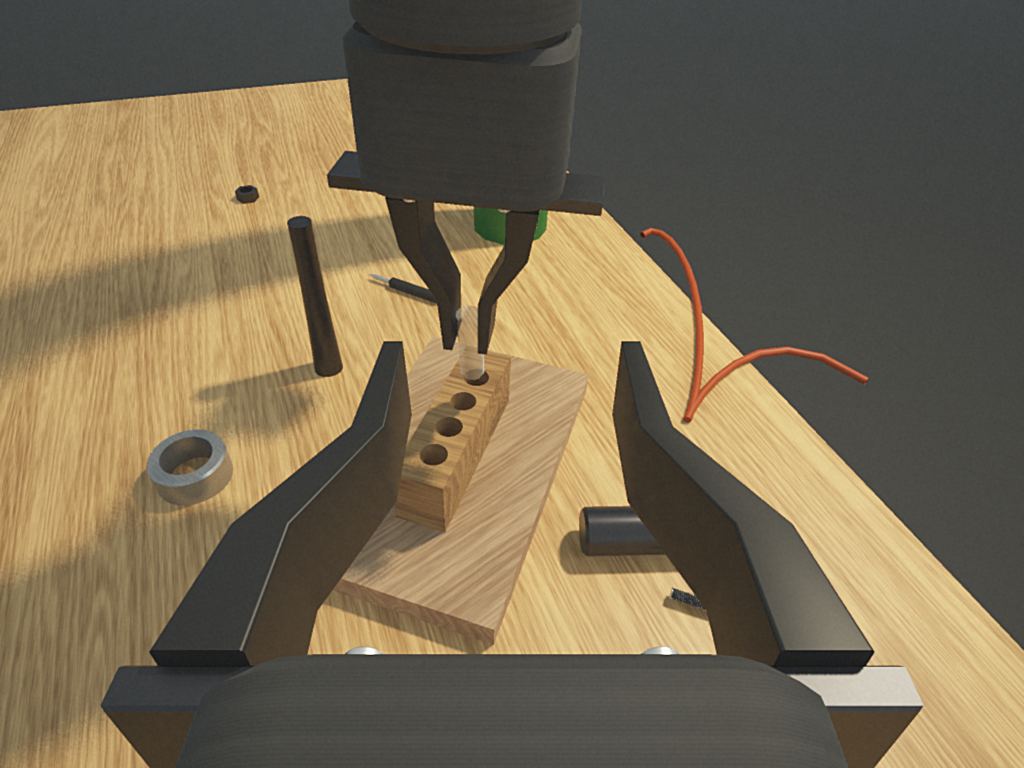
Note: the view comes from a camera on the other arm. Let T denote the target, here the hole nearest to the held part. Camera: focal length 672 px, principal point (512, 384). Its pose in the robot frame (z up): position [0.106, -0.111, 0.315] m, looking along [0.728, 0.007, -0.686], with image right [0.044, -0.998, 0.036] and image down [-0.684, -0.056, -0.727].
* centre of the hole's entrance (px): (463, 401)
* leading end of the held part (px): (472, 371)
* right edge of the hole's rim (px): (476, 400)
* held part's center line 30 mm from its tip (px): (469, 329)
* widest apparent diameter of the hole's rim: 26 px
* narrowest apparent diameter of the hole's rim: 18 px
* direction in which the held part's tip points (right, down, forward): [0.00, 0.61, 0.79]
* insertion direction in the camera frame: [-0.04, 0.73, 0.69]
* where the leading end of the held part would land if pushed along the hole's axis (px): (472, 400)
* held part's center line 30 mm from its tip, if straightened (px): (472, 322)
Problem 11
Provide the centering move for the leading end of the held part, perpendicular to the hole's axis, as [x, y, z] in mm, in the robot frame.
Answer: [-0.9, 4.8, 0.0]
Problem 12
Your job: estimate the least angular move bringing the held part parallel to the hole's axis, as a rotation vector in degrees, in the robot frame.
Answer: [2, 9, 0]
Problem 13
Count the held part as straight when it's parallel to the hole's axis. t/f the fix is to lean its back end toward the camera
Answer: false
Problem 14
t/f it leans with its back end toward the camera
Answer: true
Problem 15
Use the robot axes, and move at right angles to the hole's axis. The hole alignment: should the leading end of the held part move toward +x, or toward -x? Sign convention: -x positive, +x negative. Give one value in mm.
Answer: 1
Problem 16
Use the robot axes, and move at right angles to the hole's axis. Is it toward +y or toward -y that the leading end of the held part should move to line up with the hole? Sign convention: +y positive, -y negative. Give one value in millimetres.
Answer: 5
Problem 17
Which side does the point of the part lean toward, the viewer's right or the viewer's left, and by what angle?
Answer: The viewer's right, 2°
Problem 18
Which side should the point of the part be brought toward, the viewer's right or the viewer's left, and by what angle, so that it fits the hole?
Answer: The viewer's left, 2°
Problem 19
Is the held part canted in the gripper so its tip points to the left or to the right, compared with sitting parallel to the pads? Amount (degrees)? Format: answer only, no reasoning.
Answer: right, 1°
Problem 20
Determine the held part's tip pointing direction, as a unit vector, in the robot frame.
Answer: [0.16, -0.03, -0.99]
